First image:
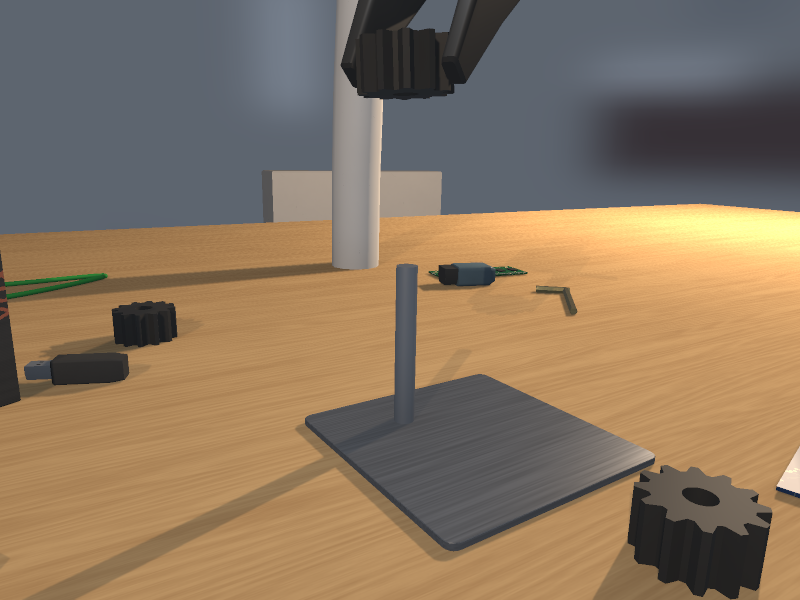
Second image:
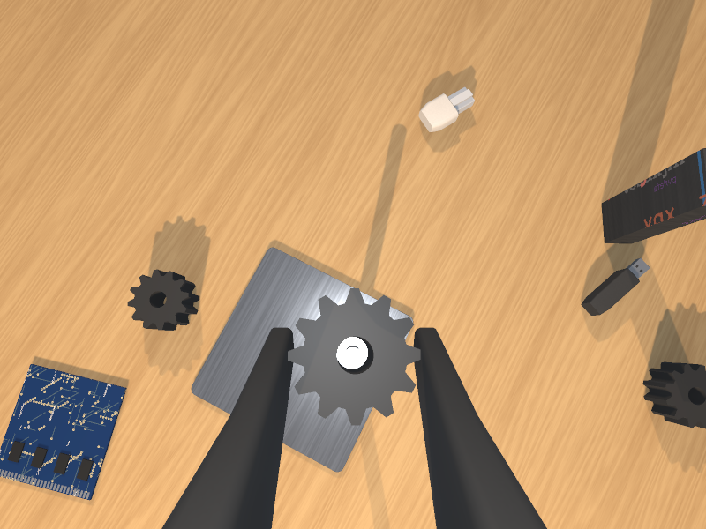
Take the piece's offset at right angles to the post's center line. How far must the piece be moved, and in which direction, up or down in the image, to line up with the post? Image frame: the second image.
4.1 mm down

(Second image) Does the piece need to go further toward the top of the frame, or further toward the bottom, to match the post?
Further toward the bottom

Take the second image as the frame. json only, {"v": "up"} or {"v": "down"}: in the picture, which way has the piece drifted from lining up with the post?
{"v": "up"}

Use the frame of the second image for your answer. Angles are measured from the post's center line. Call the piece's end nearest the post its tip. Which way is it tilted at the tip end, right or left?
left

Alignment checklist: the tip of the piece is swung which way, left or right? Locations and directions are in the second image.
left
